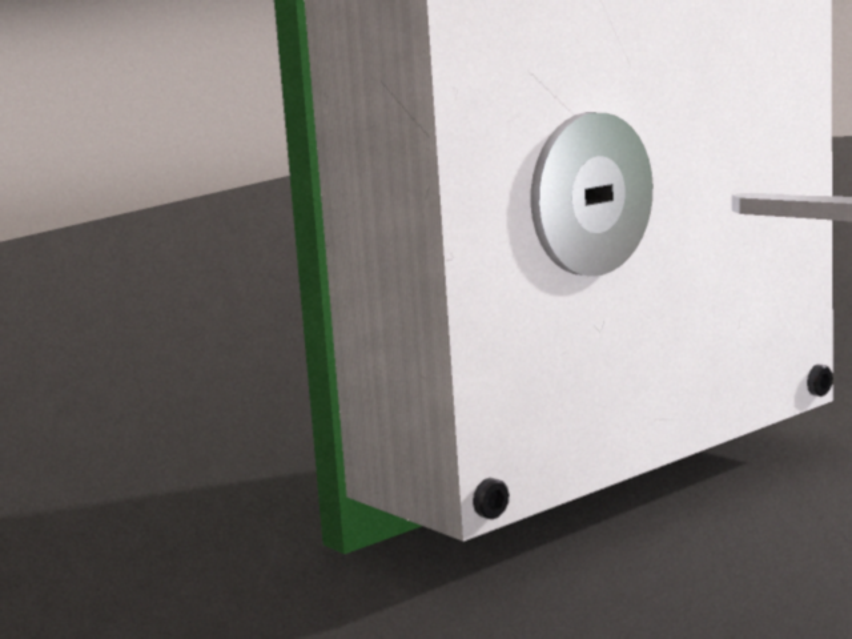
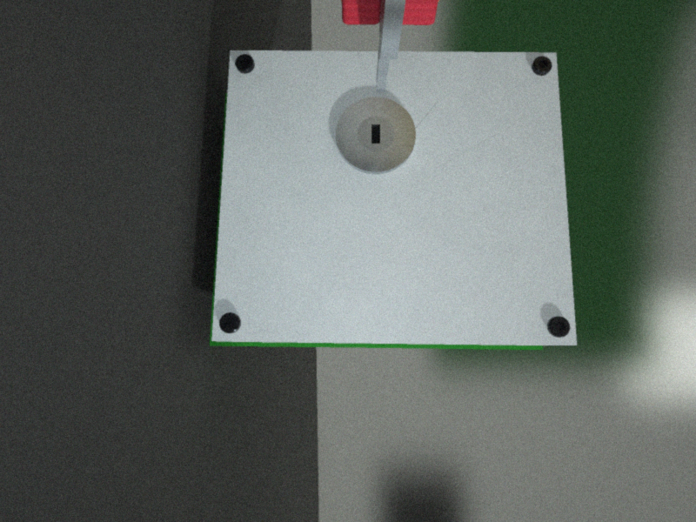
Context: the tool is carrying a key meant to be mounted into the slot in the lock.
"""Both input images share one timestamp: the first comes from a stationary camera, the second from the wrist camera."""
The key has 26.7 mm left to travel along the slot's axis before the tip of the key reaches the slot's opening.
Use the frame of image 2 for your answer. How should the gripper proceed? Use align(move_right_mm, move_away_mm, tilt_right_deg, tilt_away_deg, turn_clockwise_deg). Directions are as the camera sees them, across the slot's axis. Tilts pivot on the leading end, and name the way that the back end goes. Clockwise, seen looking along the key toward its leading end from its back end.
align(-0.1, -0.1, 0, 0, 0)
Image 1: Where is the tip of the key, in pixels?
x=735, y=202
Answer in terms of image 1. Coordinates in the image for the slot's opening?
x=598, y=194
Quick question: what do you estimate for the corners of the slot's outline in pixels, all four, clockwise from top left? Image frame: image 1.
x=584, y=188, x=612, y=183, x=613, y=201, x=584, y=206
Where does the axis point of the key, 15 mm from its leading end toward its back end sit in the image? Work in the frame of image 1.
x=826, y=207
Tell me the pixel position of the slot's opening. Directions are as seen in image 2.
x=375, y=133
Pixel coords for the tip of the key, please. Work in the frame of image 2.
x=380, y=89
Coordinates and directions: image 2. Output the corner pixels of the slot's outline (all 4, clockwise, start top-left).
x=371, y=124, x=380, y=124, x=380, y=143, x=371, y=143
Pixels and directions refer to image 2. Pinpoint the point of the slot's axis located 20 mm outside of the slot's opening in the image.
x=378, y=102
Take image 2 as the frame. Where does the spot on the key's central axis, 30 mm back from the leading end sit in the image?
x=388, y=10
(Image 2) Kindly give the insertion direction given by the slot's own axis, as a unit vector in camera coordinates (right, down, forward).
[0.01, 0.17, 0.98]
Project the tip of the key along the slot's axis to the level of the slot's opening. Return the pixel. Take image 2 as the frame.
x=376, y=133
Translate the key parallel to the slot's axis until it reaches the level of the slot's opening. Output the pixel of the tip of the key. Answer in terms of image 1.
x=598, y=194
